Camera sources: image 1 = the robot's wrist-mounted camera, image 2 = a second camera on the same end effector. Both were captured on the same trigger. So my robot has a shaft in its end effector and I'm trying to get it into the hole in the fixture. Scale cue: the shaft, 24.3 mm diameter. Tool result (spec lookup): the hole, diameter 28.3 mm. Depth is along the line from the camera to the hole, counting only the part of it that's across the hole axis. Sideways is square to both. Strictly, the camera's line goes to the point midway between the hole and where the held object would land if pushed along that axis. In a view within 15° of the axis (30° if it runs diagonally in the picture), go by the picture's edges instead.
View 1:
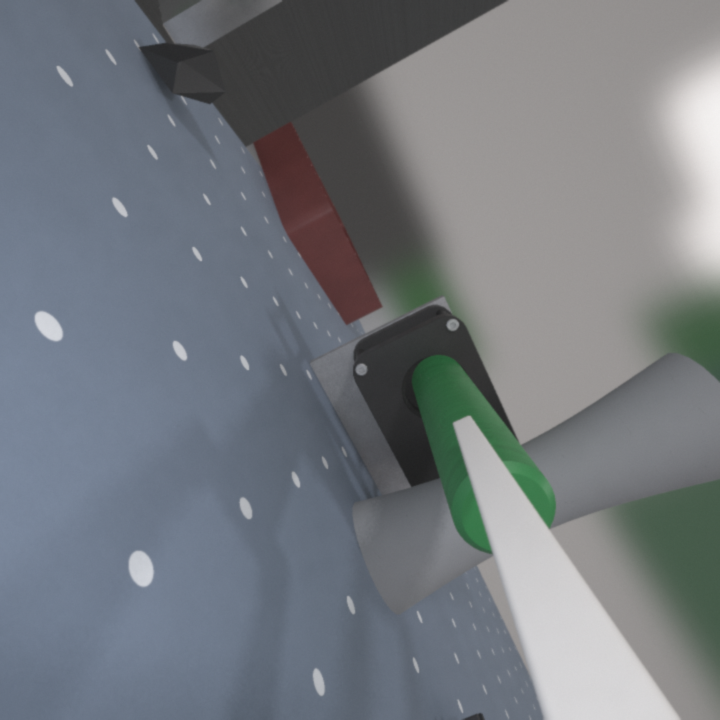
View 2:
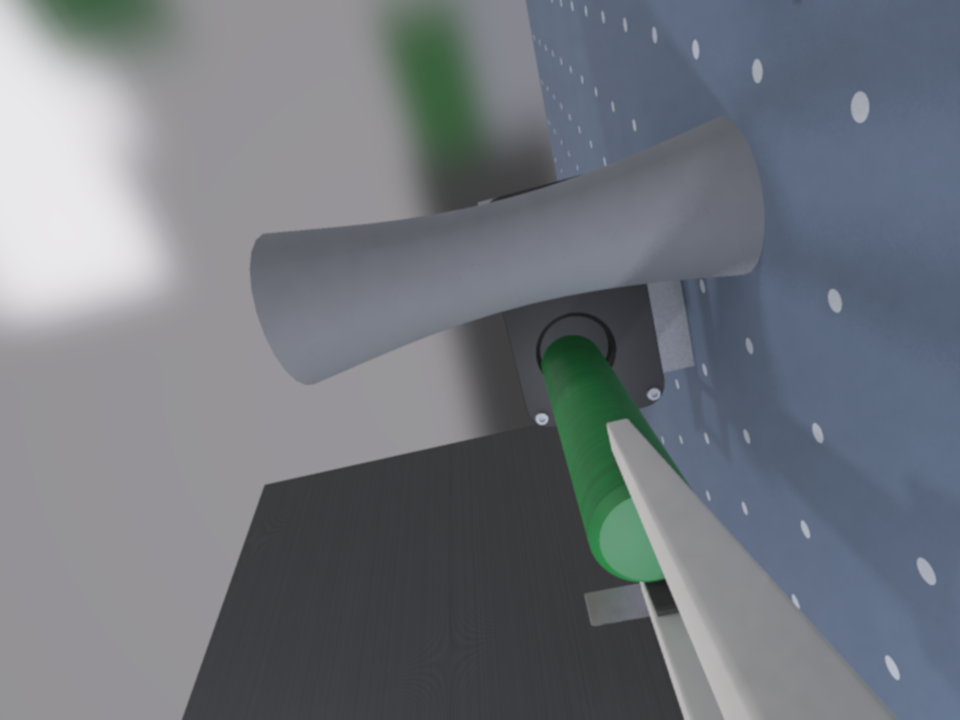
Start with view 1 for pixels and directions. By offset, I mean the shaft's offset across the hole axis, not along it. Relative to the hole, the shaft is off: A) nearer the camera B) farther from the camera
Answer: A

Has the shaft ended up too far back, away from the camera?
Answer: No

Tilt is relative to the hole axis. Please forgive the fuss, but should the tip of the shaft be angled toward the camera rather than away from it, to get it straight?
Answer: Yes

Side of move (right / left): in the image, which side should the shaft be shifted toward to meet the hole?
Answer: Left

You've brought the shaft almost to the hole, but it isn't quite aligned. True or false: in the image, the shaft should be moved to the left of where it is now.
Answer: True

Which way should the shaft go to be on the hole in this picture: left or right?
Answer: left
